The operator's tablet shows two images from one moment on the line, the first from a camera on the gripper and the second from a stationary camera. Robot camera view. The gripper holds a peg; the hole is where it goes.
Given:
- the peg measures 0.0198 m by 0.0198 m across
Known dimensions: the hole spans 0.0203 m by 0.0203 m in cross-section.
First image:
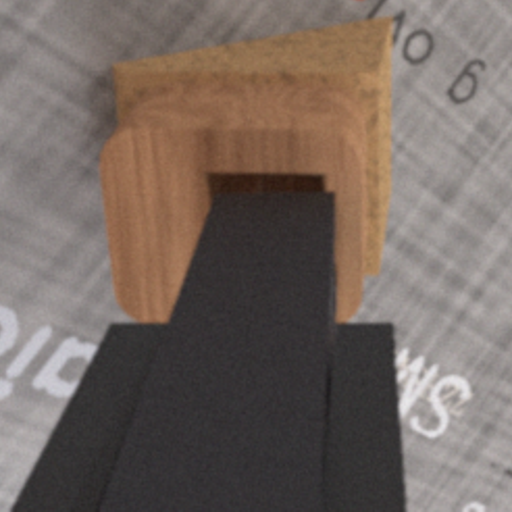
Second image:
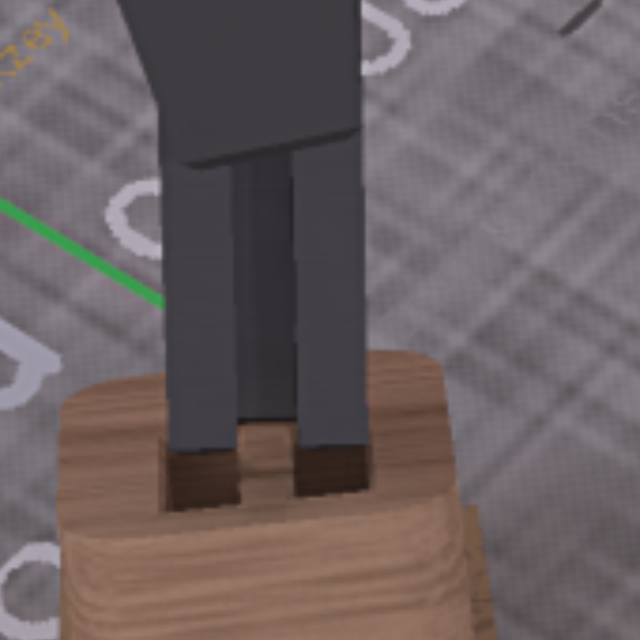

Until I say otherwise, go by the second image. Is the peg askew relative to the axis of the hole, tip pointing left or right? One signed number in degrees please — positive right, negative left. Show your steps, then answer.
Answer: Tip at [266, 416]
20 mm back along its center line: [261, 232]
If it were straight, that would be at [244, 229]
The difference has a component of 16.5 px right
At about 10.11 px/mm, that's 16.5 / 10.11 = 1.6 mm
Its back end leans asin(1.6 / 20) = 5° that way, so its tip points left
Answer: -5
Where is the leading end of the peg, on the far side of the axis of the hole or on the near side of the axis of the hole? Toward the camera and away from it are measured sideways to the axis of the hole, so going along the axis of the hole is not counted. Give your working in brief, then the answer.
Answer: The second image: tip at [266, 416], hole at [264, 461]
The first image: tip at [277, 243], hole at [267, 228]
Let g be the gap along the axis, d the offset away from the second image's camera, and s the offset to the right in the second image
s ≈ 0.7 mm
In the second image it looks 4.5 mm out along the axis: 0.93 g + 0.37 d = 4.5
In the first image it looks 2.4 mm across the axis (right is positive): -0.95 d - 0.3 s = 2.4
Solving: g = 5.9 mm, d = -2.7 mm
Answer: Near side
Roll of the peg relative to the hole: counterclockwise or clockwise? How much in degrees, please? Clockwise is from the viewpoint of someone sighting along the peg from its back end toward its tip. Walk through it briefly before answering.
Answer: Across its tip, its midline runs from [179, 419] to [352, 413]
Matched to the hole, that would run from [179, 419] to [352, 413]
So it's rolled about 0°
Answer: 0°
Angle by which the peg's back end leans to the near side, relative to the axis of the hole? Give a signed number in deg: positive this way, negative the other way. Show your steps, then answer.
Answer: If it were straight, the peg would be seen about 69° from end-on
It's seen about 66° from end-on
Its back end leans 69 - 66 = 3° to the near side, so its tip points to the far side
Answer: 3
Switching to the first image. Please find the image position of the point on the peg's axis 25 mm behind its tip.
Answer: [262, 332]
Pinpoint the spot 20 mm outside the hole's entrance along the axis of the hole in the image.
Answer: [246, 300]
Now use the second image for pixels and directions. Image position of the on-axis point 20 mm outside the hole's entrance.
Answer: [243, 276]
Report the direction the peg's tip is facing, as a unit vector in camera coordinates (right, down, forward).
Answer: [0.02, 0.91, 0.41]
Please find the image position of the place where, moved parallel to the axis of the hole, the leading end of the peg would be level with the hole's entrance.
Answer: [272, 471]
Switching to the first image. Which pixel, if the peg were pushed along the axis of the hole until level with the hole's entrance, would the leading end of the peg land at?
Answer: [282, 224]
